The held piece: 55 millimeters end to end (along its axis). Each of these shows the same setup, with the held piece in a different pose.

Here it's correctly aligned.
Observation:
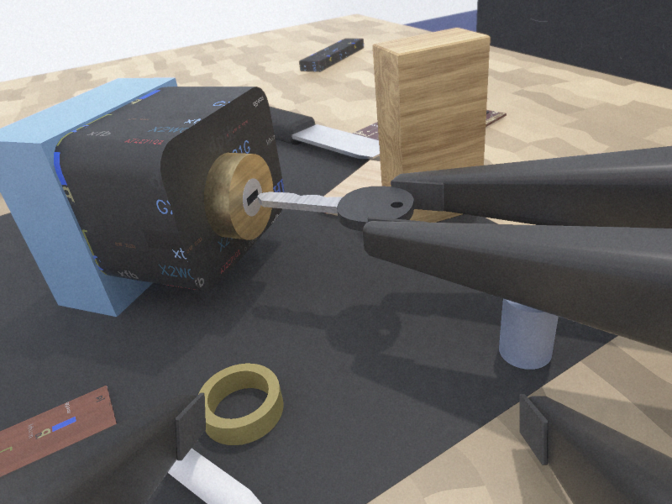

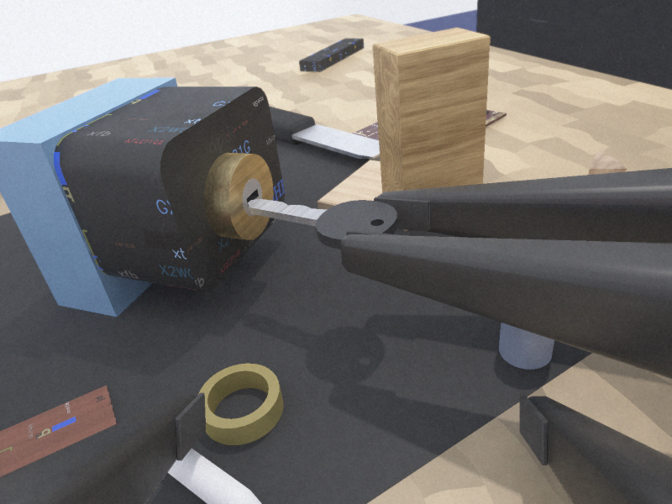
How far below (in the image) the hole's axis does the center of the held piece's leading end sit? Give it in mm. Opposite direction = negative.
3
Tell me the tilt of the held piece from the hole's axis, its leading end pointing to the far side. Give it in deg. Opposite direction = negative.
10
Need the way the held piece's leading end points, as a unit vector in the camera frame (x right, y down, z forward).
[-0.84, -0.18, 0.51]

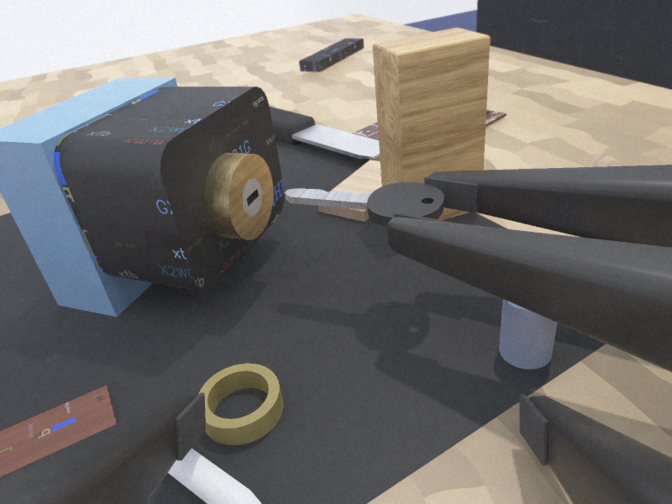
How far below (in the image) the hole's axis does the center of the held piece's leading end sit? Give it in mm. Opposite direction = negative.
-2
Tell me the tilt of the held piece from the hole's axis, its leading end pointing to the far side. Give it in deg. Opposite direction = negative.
0
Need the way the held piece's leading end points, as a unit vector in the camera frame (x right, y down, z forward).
[-0.93, -0.11, 0.36]

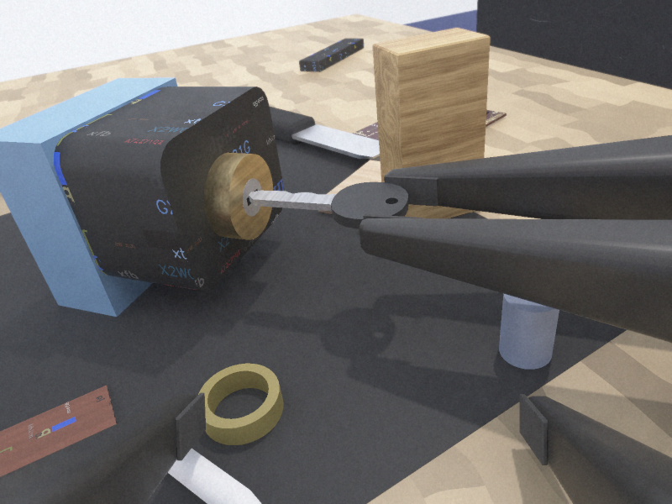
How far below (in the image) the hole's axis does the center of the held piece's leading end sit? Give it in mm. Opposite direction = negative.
0
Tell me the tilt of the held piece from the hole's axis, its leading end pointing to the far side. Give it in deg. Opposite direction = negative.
-2
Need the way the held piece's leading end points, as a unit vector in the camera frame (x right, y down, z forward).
[-0.94, -0.09, 0.32]

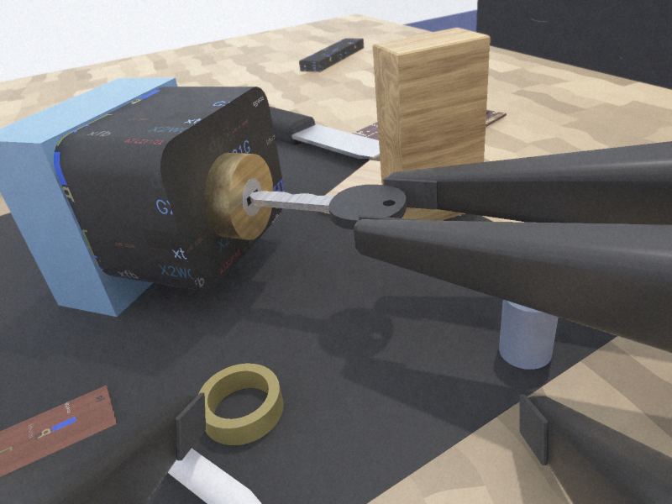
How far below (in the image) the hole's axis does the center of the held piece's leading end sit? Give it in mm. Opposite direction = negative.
0
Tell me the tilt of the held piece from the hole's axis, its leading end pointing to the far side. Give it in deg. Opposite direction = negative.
0
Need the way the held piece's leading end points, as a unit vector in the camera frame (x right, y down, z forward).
[-0.93, -0.11, 0.36]

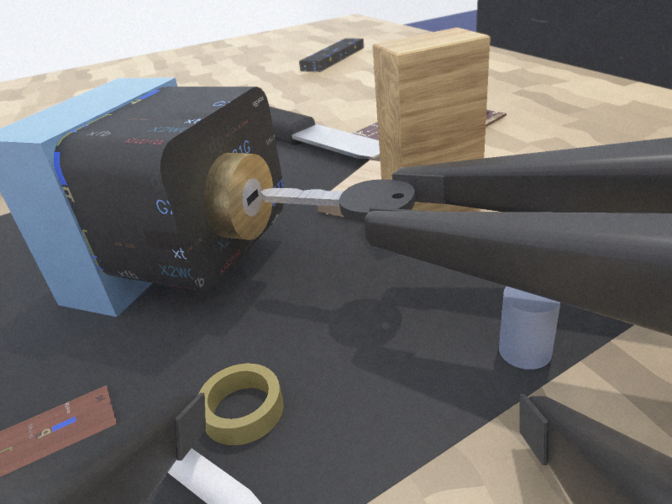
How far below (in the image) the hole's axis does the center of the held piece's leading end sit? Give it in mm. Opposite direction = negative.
-1
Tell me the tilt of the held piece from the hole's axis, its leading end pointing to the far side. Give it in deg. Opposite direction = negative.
1
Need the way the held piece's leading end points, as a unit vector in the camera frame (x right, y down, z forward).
[-0.92, -0.09, 0.37]

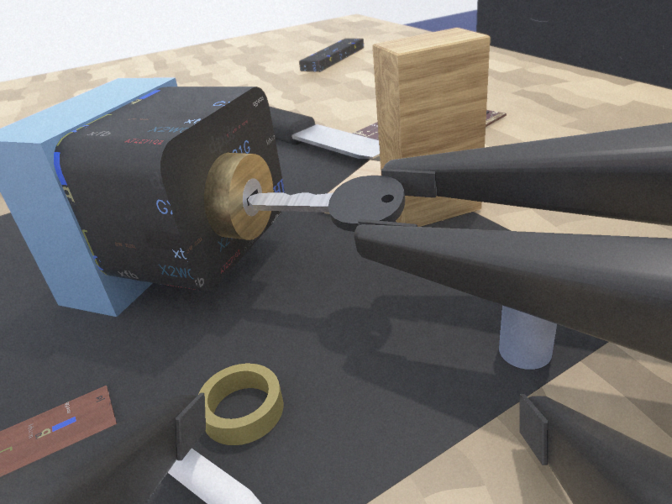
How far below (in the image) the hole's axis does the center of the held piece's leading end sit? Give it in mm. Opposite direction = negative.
1
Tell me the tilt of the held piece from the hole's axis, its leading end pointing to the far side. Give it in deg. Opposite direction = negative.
0
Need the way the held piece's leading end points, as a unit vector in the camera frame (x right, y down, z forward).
[-0.93, -0.05, 0.35]

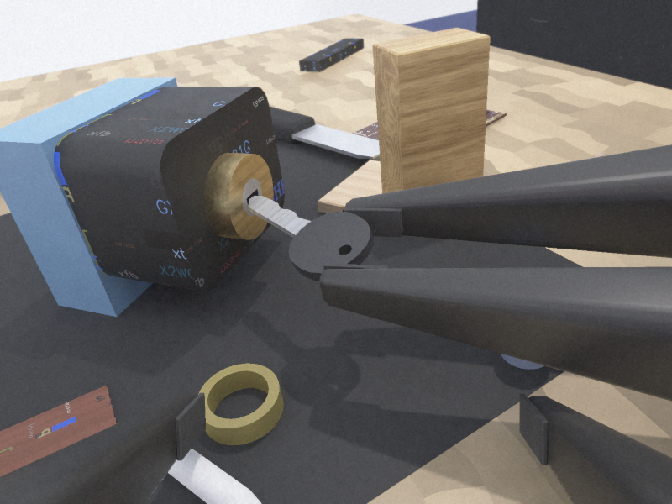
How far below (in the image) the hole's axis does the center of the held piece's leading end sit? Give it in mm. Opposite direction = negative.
1
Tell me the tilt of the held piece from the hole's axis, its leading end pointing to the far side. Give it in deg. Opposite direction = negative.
25
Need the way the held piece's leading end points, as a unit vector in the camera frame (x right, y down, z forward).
[-0.64, -0.37, 0.67]
